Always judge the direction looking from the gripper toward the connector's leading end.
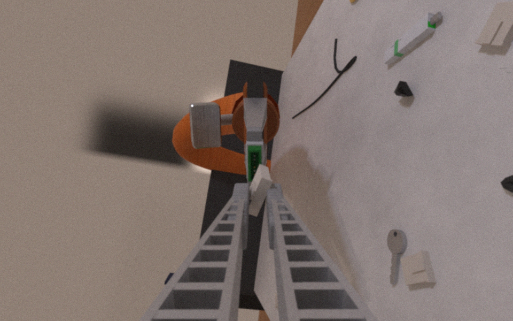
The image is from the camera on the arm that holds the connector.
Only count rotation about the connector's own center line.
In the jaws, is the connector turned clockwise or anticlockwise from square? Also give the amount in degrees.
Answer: 22.3° clockwise
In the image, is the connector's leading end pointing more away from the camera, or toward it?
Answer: Away
